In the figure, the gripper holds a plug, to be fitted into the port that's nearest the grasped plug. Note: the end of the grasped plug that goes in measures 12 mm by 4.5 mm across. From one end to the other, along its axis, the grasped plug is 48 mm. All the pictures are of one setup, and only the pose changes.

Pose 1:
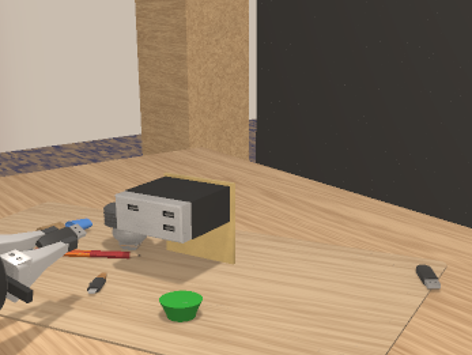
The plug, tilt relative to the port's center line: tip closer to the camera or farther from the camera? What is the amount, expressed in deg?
farther, 0.3°
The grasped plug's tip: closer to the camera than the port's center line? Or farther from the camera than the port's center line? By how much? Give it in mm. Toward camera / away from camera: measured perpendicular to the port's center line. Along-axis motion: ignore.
0.0 mm
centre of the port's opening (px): (132, 207)

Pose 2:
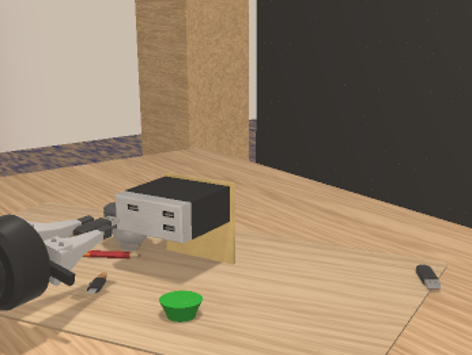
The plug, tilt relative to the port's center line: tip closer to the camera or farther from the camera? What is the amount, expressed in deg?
0.0°
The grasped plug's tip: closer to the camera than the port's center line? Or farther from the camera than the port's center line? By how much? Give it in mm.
closer, 0.4 mm
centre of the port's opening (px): (132, 207)

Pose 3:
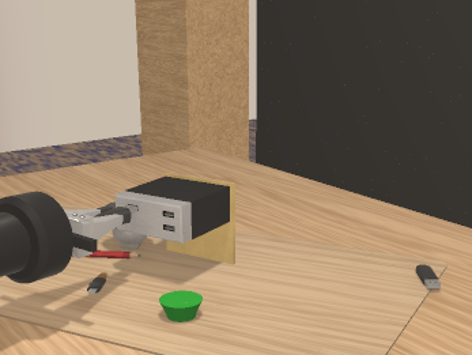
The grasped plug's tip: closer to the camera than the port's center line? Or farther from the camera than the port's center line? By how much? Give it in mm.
closer, 0.2 mm
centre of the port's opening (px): (132, 207)

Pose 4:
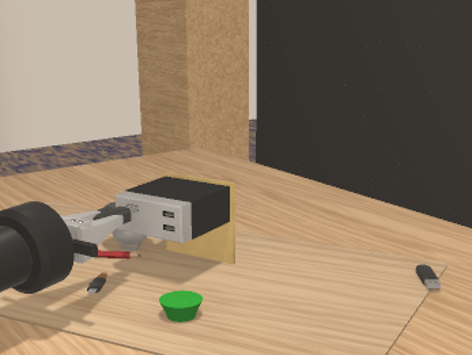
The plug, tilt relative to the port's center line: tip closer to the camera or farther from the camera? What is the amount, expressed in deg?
0.0°
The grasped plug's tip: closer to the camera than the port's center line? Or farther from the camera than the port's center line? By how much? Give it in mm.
0.0 mm
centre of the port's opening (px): (132, 207)

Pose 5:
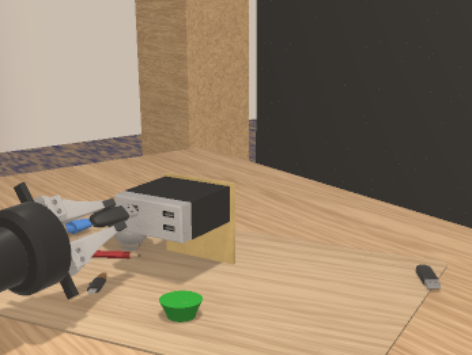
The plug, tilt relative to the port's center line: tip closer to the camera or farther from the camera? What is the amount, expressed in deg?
closer, 7.3°
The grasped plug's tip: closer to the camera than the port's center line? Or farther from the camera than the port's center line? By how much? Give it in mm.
closer, 6.9 mm
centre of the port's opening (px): (132, 207)

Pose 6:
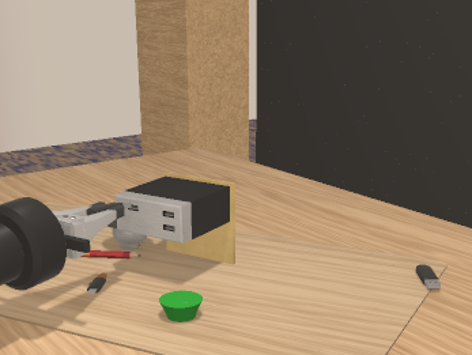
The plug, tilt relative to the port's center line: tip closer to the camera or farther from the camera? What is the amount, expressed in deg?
farther, 2.5°
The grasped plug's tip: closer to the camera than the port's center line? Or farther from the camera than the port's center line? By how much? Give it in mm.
farther, 3.6 mm
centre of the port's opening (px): (132, 207)

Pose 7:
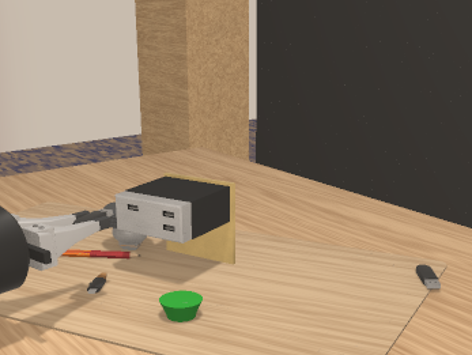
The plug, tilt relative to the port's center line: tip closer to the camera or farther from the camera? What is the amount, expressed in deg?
farther, 9.7°
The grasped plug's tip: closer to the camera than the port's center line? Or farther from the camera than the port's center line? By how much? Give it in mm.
farther, 2.1 mm
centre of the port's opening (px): (132, 207)

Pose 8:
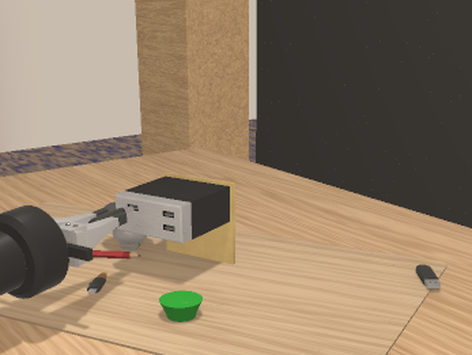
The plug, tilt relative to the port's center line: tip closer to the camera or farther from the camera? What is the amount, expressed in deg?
closer, 0.5°
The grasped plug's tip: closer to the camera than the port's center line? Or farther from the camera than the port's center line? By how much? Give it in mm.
farther, 0.2 mm
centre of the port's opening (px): (132, 207)
